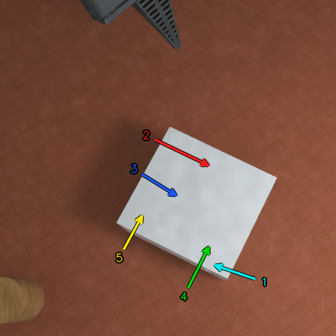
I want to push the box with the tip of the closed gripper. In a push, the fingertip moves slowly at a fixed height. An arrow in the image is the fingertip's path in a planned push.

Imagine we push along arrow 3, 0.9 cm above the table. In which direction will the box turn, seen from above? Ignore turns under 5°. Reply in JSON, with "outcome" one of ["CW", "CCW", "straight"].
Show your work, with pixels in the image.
The push goes from (142, 174) to (175, 195).
In the image, it goes mostly right.
The center of mass is at (198, 206). Projected to the push's height, it's at (199, 210).
The push's line passes through the center of mass.
Pushing right, through the center of mass, slides it with almost no turn.
Answer: {"outcome": "straight"}
